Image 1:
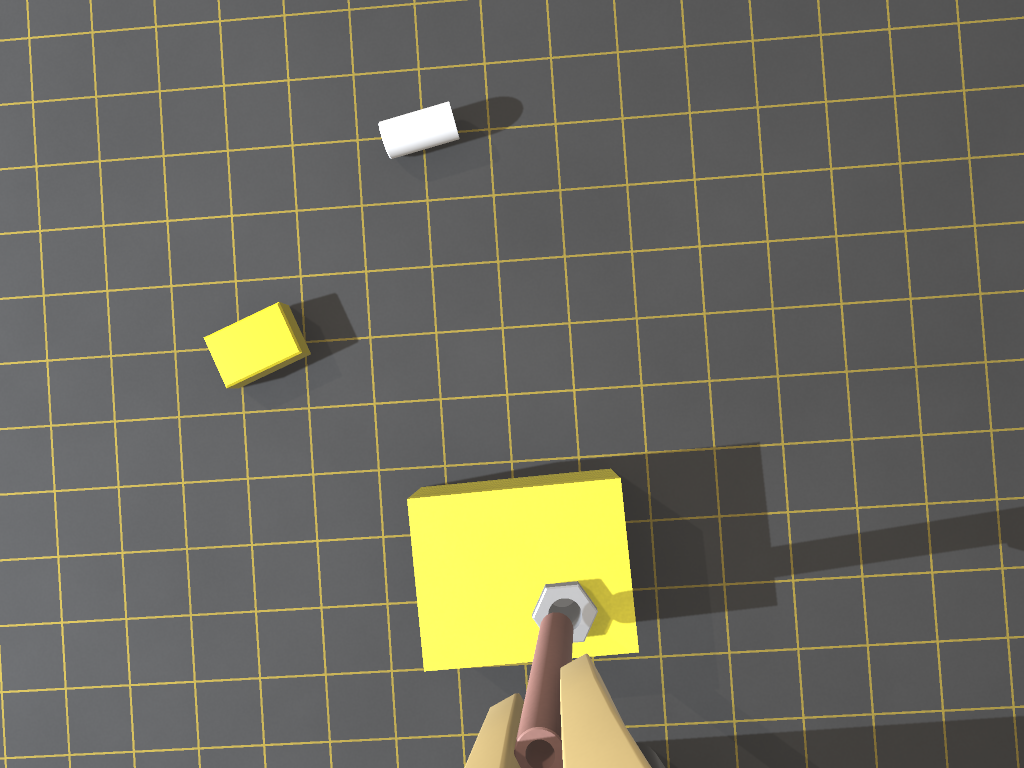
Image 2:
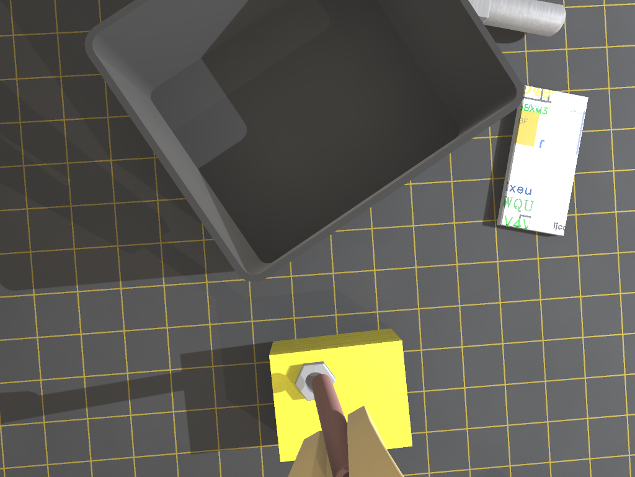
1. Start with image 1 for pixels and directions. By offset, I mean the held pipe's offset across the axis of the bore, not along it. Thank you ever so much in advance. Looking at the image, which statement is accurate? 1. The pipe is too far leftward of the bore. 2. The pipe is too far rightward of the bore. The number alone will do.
1
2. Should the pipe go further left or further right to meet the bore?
right
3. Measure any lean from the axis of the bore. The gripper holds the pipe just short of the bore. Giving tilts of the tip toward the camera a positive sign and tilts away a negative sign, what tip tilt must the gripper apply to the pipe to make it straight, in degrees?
+2.4°
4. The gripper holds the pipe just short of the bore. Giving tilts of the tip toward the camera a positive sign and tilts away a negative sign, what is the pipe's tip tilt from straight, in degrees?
-2.4°
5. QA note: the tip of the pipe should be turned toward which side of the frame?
Left
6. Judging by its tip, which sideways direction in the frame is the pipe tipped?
Right
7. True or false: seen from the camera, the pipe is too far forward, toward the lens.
False
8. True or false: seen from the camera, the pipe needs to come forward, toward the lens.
True
